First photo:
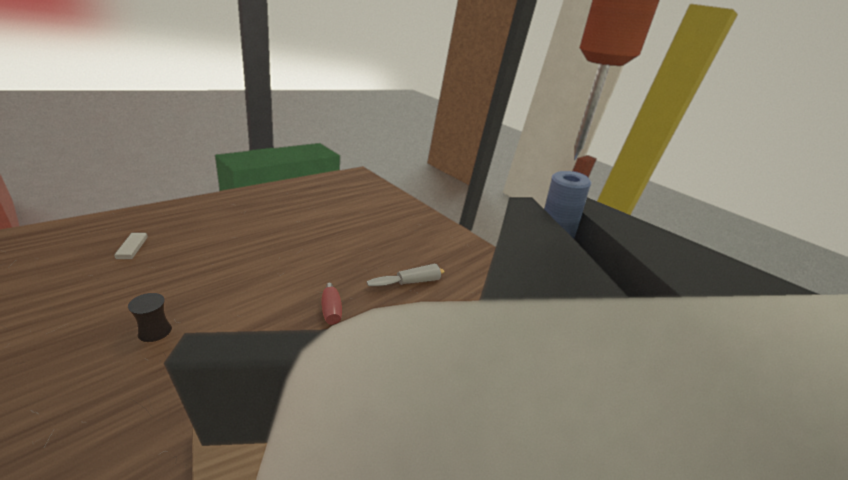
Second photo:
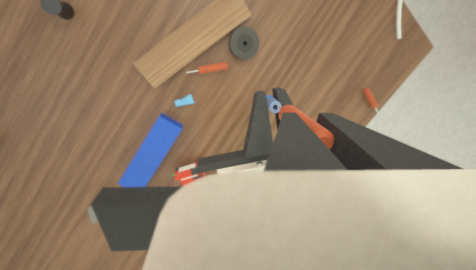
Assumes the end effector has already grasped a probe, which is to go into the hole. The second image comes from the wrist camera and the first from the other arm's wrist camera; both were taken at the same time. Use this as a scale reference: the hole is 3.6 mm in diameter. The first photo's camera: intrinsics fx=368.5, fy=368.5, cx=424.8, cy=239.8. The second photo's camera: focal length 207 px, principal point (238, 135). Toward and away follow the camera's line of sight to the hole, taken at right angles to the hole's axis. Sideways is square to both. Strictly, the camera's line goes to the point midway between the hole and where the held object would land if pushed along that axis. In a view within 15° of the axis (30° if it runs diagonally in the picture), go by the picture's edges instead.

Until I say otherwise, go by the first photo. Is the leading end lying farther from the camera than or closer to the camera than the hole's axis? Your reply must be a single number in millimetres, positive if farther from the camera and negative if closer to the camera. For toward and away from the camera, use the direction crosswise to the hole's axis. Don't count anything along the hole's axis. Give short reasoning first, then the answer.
The first photo: leading end at (574, 160), hole at (571, 177)
The second photo: leading end at (277, 105), hole at (275, 107)
Let g be the gap along the axis, d the offset away from the first photo's camera, and s the offset to the right in the first photo
s ≈ -0.4 mm
In the first photo it looks 3.7 mm out along the axis: 0.93 g + 0.37 d = 3.7
In the second photo it looks 2.0 mm across the axis (right is positive): 0.88 d + 0.48 s = 2.0
Solving: g = 3.0 mm, d = 2.5 mm
So: +2.5
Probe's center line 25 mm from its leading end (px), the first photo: (616, 27)
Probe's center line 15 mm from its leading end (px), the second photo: (284, 111)
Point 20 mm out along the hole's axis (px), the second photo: (283, 116)
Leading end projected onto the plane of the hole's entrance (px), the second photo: (276, 104)
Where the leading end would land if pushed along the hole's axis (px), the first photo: (570, 173)
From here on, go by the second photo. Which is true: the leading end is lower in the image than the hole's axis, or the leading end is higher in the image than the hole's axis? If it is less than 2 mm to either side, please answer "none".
Higher
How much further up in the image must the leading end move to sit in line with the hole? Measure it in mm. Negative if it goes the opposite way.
-2.5
